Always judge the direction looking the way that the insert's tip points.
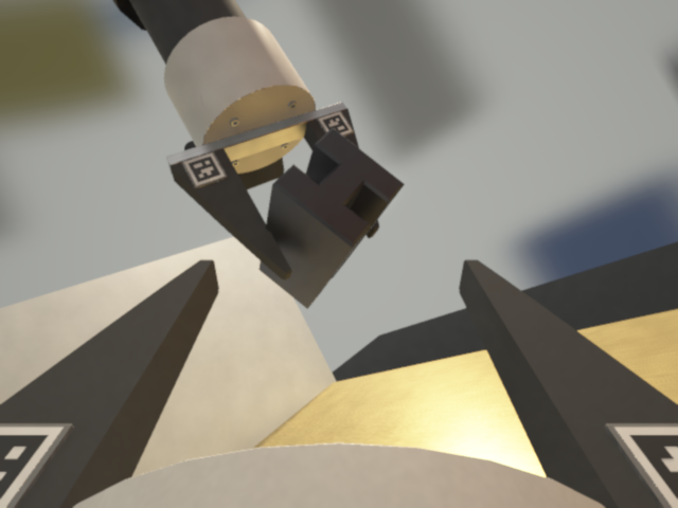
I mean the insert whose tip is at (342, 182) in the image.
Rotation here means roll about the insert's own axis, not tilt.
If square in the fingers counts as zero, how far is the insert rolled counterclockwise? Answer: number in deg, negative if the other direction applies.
-22
